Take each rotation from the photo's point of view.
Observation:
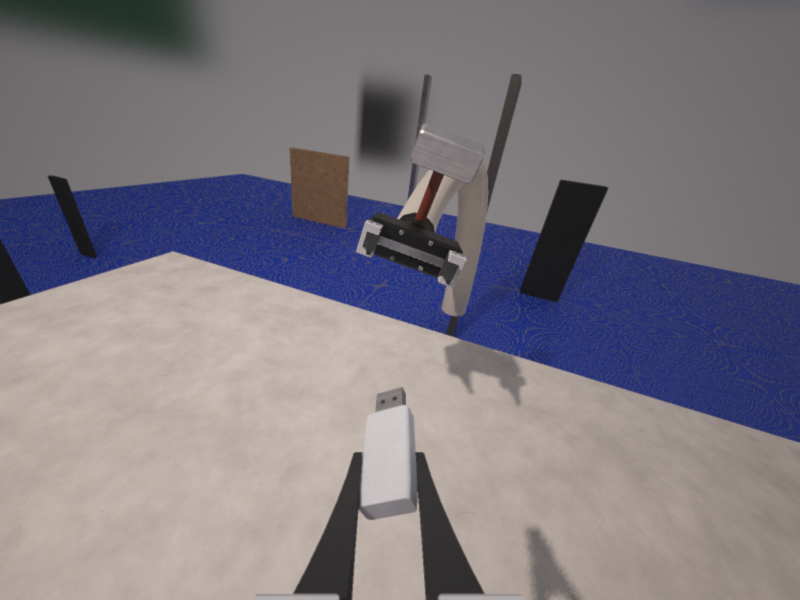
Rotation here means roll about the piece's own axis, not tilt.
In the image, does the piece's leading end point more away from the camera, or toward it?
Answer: away
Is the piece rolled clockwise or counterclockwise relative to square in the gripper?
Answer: counterclockwise
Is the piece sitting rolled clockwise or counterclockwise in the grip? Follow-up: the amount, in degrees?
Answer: counterclockwise, 23°
